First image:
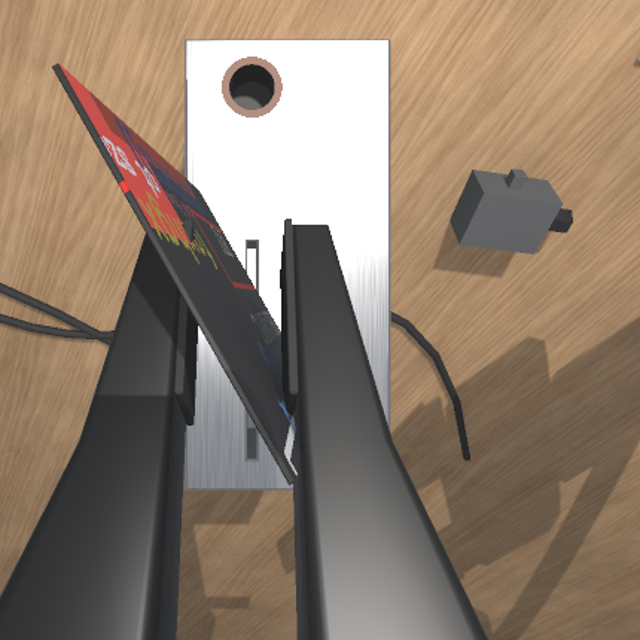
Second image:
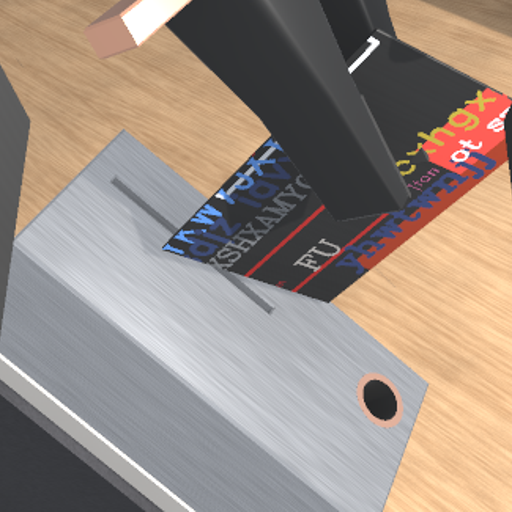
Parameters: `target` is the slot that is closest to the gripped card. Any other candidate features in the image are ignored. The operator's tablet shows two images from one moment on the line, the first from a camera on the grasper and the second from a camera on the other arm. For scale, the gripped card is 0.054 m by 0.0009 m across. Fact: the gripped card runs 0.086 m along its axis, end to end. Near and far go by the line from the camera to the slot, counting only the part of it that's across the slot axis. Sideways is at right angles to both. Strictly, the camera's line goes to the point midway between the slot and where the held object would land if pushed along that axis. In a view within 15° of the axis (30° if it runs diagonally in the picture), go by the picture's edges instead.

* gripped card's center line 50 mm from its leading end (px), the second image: [366, 171]
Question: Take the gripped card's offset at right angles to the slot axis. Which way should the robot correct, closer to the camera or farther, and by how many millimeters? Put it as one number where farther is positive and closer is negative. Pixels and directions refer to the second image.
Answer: -2 mm
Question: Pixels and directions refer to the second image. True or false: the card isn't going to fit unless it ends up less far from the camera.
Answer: True
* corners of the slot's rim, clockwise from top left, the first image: [247, 241], [257, 241], [257, 459], [247, 459]
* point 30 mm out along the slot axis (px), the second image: [248, 187]
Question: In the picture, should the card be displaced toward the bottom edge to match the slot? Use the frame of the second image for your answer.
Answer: No
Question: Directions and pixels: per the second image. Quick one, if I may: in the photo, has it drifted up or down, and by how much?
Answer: Down, 17 mm
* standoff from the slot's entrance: 4 mm
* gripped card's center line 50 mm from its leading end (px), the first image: [220, 278]
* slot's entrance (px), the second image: [193, 244]
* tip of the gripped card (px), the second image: [249, 276]
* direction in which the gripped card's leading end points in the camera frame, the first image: [0.11, 0.02, 0.99]
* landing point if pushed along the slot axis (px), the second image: [241, 284]
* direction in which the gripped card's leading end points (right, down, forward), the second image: [-0.58, 0.59, 0.56]
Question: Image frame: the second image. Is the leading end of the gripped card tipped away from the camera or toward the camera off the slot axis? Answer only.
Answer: toward
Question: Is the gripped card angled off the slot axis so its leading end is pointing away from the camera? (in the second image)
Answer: no
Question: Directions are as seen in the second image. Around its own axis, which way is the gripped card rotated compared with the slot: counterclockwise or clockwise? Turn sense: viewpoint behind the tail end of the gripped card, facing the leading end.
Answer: counterclockwise
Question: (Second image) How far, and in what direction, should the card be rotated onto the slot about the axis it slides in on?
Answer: 30.2 degrees clockwise
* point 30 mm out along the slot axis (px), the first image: [252, 367]
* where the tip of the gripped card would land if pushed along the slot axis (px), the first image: [251, 284]
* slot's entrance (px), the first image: [252, 350]
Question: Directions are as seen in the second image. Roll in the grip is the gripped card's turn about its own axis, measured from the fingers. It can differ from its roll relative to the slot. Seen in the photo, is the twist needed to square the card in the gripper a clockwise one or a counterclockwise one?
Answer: It's a clockwise twist.
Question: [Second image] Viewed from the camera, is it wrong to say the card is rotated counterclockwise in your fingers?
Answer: No
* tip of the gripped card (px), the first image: [251, 284]
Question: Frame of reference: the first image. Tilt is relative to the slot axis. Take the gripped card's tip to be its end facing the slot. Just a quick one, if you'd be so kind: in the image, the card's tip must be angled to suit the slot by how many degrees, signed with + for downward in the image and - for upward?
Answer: -1.7°
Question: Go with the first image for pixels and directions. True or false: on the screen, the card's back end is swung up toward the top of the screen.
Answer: True
